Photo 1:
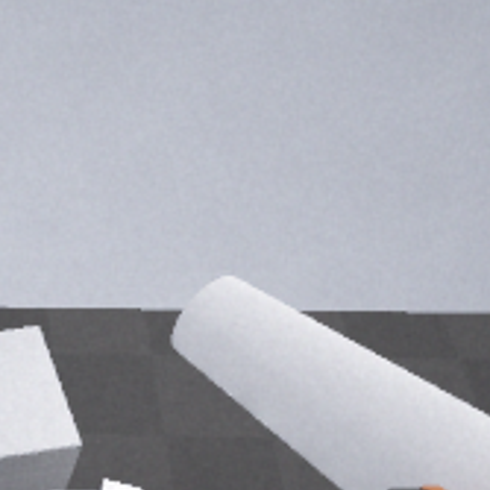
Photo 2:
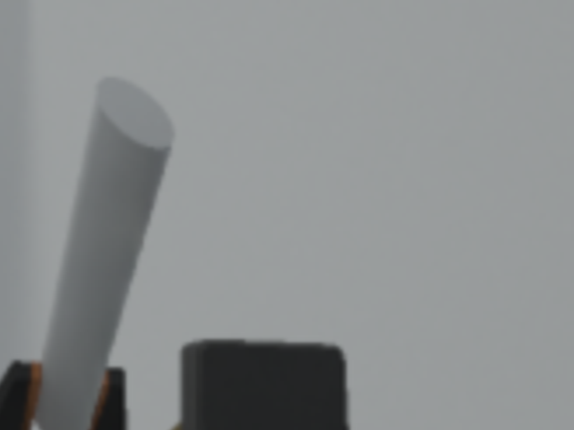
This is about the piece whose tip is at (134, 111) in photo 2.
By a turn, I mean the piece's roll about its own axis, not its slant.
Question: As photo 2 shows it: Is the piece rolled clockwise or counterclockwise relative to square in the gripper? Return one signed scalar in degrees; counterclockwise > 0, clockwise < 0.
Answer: +31.7
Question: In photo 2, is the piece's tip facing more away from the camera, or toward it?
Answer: Toward
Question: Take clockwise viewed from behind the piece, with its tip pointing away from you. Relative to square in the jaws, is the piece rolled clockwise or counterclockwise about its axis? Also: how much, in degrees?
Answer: Clockwise, 31.7°
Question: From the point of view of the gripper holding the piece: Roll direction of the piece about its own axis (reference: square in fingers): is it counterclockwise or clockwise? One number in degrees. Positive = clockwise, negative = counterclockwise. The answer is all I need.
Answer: +31.7
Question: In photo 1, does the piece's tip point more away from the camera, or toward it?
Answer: Away
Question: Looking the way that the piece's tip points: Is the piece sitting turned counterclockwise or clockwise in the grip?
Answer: Clockwise
